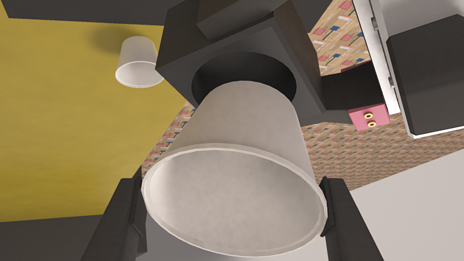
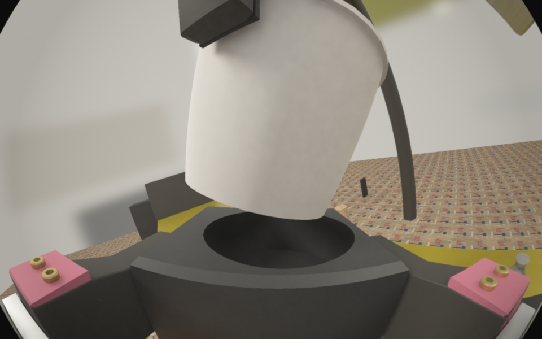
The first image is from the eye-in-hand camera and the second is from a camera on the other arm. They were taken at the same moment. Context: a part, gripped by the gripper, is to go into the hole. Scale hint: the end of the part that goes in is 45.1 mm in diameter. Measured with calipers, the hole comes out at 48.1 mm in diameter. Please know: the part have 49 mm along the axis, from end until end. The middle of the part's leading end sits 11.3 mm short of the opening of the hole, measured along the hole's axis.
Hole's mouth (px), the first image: (243, 91)
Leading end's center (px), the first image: (247, 121)
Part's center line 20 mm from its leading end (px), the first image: (242, 153)
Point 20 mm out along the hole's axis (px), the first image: (243, 126)
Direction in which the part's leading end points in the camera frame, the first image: [0.15, -0.68, 0.71]
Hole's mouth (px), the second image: (279, 229)
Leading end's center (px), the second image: (255, 193)
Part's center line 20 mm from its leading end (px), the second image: (270, 133)
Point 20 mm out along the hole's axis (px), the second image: (280, 167)
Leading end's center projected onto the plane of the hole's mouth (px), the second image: (255, 226)
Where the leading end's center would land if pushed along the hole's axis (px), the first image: (247, 102)
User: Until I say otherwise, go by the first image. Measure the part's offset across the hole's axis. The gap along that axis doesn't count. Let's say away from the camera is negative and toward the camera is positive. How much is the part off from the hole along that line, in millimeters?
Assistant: -7.9 mm
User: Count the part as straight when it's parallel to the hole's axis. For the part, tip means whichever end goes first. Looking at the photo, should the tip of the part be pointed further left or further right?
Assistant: It should be pointed further left.
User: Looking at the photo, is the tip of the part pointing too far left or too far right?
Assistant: It's pointing too far right.
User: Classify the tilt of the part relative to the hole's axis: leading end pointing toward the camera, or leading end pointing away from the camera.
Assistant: Away
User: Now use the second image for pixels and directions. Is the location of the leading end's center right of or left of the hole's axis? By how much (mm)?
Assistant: 7.9 mm left
